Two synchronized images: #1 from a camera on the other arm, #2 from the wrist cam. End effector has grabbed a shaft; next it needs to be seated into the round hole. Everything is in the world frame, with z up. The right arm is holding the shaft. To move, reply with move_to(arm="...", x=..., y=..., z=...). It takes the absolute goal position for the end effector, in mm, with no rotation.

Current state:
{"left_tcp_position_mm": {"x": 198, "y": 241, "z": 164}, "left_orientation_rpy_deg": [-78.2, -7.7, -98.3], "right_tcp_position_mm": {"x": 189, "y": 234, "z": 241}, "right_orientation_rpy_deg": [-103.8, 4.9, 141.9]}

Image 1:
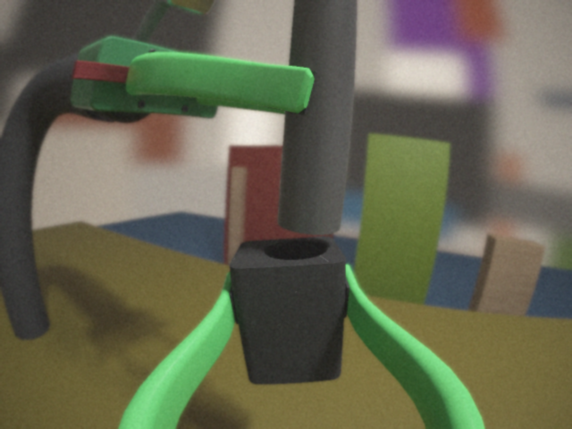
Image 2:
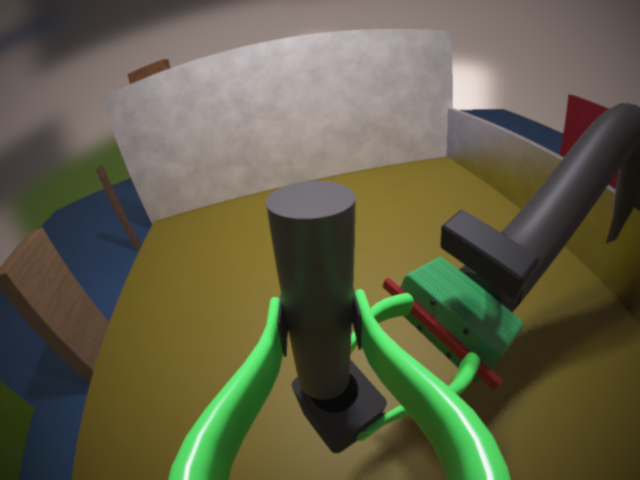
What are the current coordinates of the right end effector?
{"x": 189, "y": 234, "z": 241}
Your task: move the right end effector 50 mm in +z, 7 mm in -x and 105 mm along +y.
move_to(arm="right", x=182, y=339, z=291)
